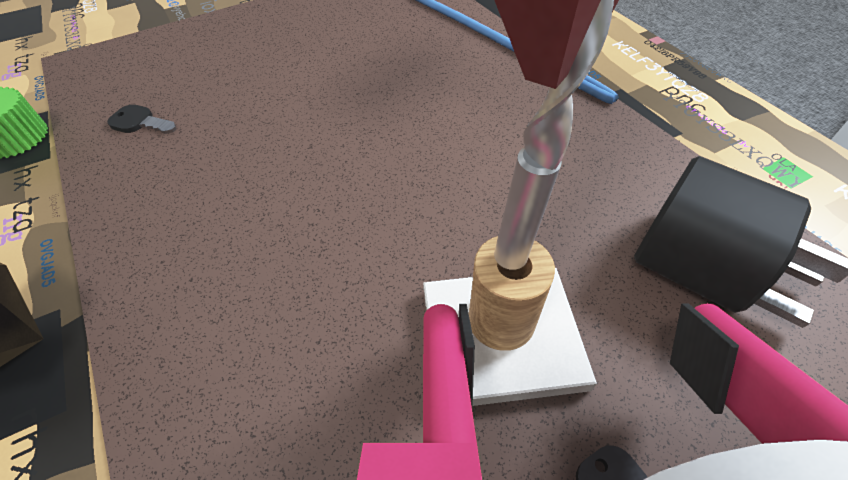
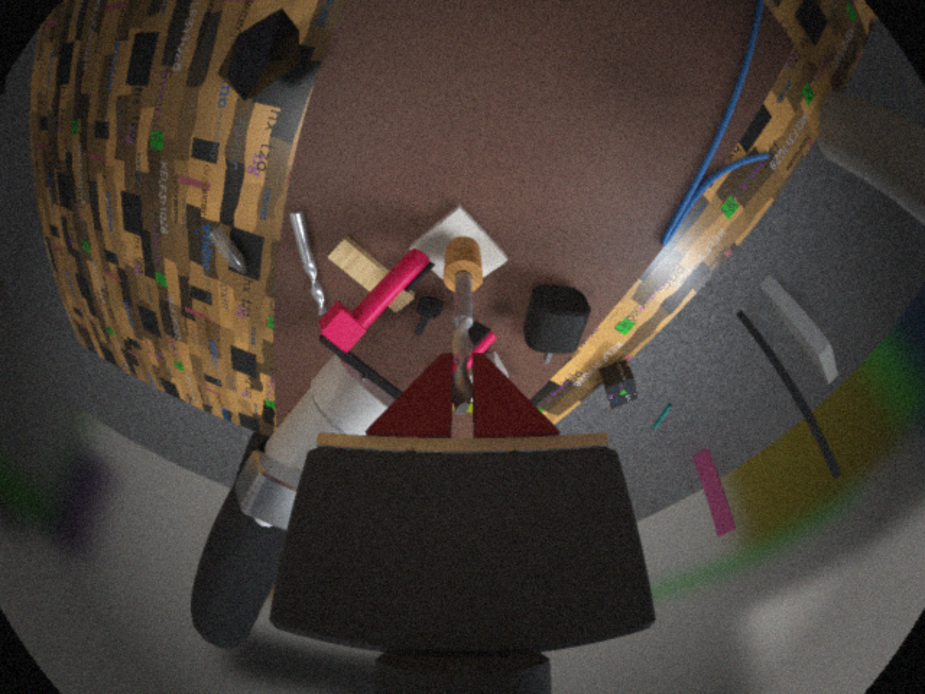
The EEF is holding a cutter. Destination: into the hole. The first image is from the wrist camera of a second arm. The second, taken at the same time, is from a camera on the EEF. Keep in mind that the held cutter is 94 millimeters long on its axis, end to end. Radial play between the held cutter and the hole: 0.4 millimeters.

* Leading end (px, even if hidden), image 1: (510, 257)
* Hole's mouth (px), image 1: (514, 264)
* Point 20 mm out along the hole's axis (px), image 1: (524, 223)
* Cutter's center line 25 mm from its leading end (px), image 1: (526, 204)
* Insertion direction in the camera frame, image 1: [0.02, 0.61, 0.79]
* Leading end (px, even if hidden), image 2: (463, 277)
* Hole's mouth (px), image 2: (463, 277)
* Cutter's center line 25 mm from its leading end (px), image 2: (463, 302)
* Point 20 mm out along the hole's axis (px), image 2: (463, 296)
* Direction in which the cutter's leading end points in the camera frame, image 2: [0.00, -0.73, 0.69]
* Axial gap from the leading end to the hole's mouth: 3 mm
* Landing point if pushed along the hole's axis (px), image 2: (463, 275)
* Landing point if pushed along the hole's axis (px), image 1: (509, 262)
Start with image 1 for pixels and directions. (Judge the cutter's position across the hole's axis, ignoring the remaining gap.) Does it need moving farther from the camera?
No.
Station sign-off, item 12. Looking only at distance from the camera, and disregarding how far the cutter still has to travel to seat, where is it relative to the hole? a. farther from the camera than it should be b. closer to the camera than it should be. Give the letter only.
a
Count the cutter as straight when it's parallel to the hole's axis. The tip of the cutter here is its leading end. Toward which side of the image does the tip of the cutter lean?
Left
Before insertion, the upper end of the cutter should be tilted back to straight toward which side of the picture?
Left
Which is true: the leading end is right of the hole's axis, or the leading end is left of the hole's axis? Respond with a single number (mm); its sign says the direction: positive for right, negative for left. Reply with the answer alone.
-2
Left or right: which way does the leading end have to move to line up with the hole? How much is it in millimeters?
2 mm right
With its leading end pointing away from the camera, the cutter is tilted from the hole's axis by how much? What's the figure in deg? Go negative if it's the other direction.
1
